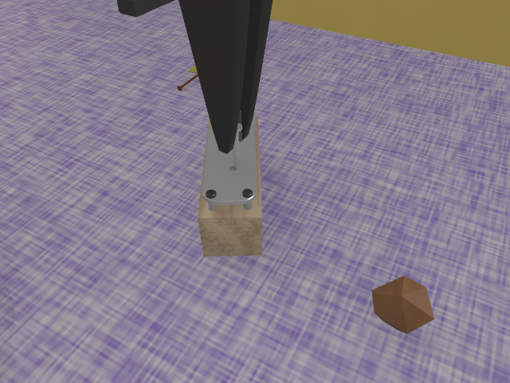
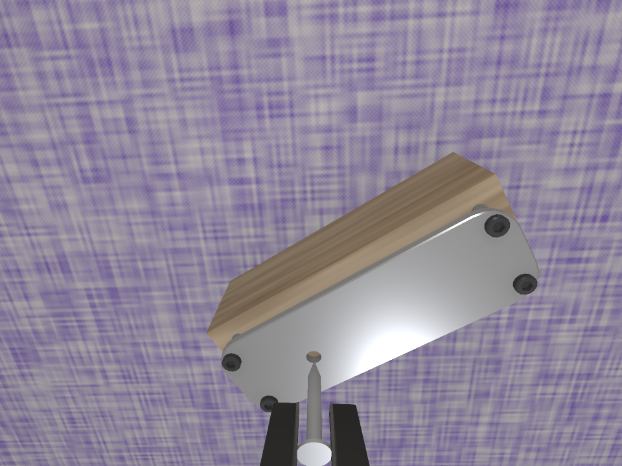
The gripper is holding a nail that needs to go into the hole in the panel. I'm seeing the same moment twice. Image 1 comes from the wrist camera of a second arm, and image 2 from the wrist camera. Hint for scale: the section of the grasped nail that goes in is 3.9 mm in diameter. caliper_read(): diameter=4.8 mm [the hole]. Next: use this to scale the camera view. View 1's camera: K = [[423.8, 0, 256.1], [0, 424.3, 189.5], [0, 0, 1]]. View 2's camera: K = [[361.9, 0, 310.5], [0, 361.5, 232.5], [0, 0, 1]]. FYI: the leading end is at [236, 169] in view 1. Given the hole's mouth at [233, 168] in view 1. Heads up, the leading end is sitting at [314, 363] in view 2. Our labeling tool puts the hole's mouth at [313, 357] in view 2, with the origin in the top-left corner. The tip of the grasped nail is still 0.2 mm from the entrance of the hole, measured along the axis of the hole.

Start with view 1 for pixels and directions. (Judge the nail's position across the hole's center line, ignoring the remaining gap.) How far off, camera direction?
1 mm too close to the camera.
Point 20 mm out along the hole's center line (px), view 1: [231, 142]
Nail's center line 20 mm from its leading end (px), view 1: [235, 142]
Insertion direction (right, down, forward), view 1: [0.01, 0.73, 0.68]
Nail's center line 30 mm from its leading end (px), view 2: [314, 450]
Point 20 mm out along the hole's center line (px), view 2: [312, 409]
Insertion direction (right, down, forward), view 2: [0.03, -0.38, 0.92]
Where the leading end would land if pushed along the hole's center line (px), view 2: [314, 362]
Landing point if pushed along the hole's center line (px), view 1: [236, 169]
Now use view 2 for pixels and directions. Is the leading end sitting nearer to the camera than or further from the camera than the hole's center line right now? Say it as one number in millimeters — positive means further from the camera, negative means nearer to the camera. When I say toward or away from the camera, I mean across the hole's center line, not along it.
2
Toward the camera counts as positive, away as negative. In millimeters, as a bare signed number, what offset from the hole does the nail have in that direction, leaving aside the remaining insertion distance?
-2
